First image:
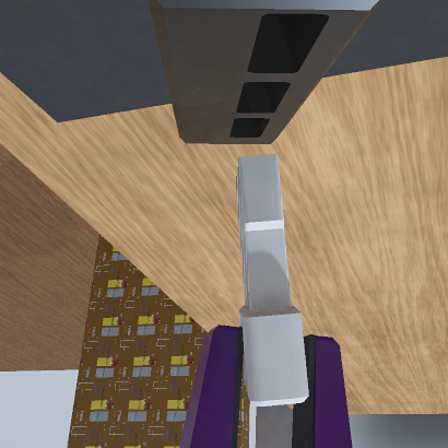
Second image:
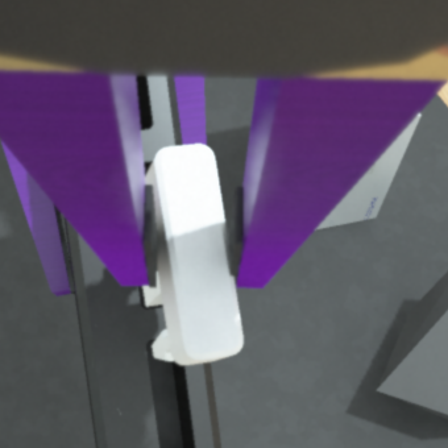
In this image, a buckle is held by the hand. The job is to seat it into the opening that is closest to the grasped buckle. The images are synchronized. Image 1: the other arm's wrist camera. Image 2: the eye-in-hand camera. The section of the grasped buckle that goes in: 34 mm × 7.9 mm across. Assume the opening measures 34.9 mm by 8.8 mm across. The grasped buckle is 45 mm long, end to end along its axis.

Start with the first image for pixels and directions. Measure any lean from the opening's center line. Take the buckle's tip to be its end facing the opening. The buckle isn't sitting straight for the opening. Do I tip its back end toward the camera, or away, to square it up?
Away
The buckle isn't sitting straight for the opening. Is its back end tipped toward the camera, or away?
Toward
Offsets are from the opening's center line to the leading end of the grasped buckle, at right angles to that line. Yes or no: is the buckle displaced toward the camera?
No
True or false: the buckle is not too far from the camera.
False
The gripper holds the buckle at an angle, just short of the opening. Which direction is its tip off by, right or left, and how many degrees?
Left, 4 degrees
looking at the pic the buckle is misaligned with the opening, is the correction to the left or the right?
to the right
